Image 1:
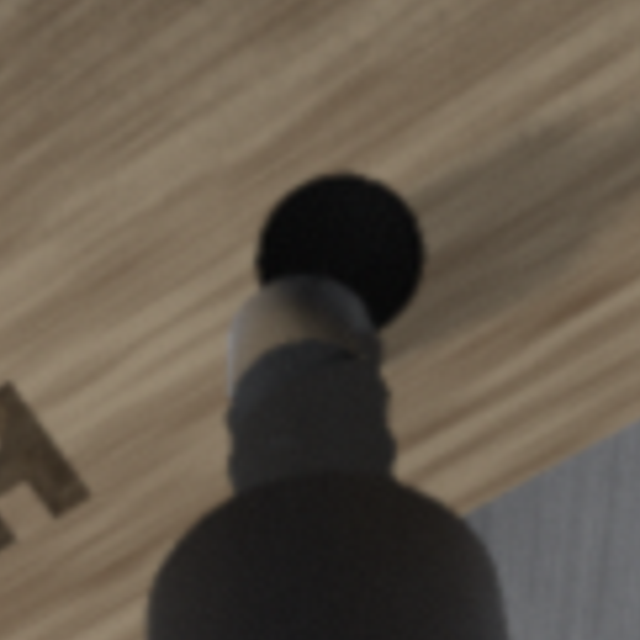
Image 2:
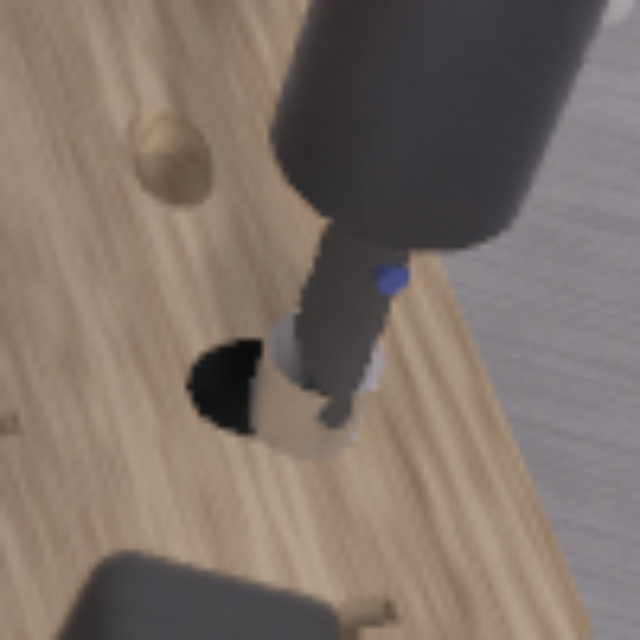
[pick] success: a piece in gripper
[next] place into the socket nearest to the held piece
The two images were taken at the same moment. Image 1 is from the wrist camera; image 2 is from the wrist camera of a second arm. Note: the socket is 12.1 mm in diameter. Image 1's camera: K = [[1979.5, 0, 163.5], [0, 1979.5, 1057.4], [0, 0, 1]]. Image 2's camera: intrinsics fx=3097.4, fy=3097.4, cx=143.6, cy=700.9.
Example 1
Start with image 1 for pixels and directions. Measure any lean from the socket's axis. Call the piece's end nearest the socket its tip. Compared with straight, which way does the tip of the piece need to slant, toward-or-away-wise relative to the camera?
Away from the camera

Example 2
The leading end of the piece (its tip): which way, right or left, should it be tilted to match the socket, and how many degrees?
Right, 3°

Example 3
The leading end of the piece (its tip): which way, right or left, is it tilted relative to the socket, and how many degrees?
Left, 3°

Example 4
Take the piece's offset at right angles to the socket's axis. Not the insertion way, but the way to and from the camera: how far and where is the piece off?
5.3 mm too far from the camera

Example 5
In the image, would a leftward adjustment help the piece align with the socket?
No

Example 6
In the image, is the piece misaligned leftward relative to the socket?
Yes

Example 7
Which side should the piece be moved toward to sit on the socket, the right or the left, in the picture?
right
